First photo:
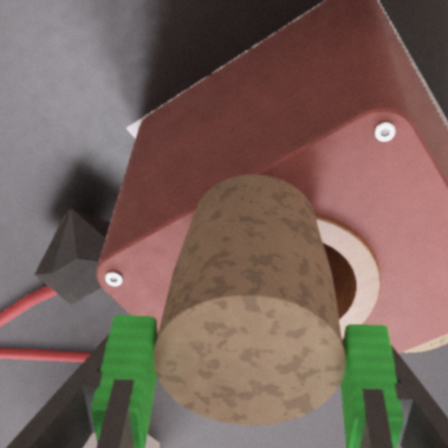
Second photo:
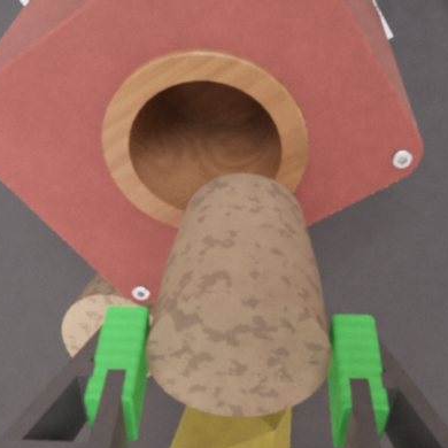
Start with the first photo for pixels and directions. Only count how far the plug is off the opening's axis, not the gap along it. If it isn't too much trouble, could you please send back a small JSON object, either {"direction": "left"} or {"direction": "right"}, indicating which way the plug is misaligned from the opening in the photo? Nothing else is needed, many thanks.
{"direction": "left"}
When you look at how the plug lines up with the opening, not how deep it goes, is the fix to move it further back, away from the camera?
Yes
